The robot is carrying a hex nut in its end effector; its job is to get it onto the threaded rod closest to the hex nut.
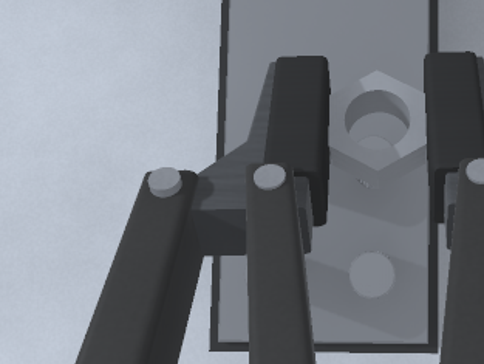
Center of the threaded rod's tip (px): (373, 157)
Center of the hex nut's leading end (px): (378, 140)
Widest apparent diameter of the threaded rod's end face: 45 px
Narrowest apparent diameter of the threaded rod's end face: 45 px
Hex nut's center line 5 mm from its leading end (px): (378, 128)
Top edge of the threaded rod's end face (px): (373, 135)
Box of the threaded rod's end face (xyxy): [350, 135, 395, 180]
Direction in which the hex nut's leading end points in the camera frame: [0.03, 0.44, 0.90]
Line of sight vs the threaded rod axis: 6 degrees
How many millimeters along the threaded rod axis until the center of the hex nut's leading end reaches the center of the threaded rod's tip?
Can't tell exactly from nearly end-on: probably 24 to 45 mm. A look from the side would help.
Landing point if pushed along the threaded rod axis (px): (379, 160)
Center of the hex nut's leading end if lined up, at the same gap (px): (371, 137)
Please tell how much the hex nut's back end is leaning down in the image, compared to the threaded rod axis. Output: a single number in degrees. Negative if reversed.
-18
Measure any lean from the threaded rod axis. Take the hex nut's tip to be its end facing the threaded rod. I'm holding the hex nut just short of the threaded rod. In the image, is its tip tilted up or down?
Down
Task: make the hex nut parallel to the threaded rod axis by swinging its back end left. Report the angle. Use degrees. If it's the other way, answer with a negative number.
-1
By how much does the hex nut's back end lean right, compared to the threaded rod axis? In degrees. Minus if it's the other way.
-1
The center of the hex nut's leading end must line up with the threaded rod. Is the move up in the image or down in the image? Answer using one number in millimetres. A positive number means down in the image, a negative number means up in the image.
-0.5
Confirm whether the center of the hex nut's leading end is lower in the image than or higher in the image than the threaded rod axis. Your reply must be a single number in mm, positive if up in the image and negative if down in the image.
-0.5
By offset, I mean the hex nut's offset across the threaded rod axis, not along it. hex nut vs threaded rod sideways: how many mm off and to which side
1.3 mm, right
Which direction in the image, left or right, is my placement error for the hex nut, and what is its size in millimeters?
Right, 1.3 mm
